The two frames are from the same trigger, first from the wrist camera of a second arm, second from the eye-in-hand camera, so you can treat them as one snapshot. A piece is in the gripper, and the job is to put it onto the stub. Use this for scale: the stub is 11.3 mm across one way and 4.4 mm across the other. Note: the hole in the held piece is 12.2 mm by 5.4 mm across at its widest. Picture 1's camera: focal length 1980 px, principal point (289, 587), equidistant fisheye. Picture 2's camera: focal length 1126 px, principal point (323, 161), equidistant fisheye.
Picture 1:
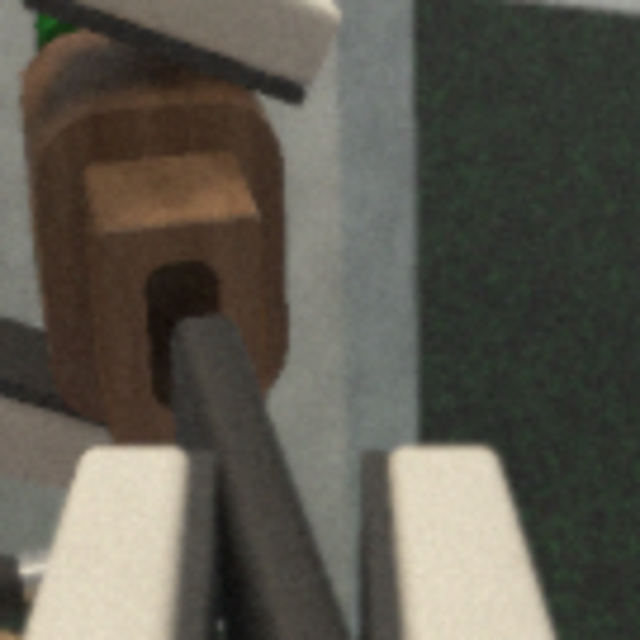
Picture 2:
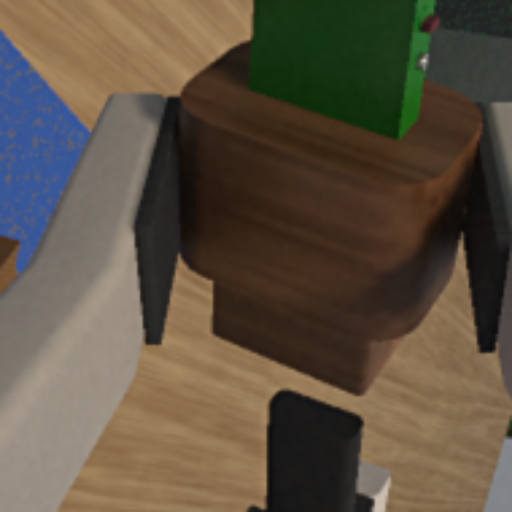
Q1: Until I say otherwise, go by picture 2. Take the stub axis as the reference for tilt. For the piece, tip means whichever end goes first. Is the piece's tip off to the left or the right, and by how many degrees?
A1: The left, 2°

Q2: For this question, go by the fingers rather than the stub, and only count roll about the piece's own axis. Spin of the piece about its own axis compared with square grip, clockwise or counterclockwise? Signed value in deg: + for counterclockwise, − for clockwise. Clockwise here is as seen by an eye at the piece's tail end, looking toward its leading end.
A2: -26

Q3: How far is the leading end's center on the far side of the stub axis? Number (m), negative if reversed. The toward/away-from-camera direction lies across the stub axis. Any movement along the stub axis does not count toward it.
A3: 0.0007

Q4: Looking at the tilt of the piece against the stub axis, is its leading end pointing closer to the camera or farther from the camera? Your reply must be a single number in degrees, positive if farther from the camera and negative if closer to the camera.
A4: 1

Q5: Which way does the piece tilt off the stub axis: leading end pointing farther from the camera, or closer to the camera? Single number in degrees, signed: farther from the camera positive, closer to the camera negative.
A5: 1

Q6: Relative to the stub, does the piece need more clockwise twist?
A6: No.

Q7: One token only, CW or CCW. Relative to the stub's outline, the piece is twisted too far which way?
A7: CW

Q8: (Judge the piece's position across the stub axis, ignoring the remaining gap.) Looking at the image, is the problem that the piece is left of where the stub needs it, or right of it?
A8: It's left of it.

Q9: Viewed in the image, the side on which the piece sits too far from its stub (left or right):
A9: Left
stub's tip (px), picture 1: (206, 393)
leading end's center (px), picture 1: (185, 337)
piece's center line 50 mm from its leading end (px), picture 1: (114, 91)
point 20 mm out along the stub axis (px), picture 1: (168, 272)
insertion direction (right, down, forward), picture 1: [0.18, 0.54, -0.82]
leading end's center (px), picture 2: (308, 335)
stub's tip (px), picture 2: (315, 413)
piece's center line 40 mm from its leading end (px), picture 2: (342, 8)
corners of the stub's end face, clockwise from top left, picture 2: (280, 386), (367, 417), (351, 442), (263, 409)
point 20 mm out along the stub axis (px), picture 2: (323, 281)
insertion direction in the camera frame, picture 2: [-0.05, 0.84, 0.55]
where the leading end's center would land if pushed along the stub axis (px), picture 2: (304, 408)
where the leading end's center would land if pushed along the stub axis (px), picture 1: (208, 411)

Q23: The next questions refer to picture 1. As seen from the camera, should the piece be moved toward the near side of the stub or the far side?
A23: near

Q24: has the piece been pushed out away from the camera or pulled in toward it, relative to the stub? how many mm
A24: pushed out away from the camera, 1.4 mm
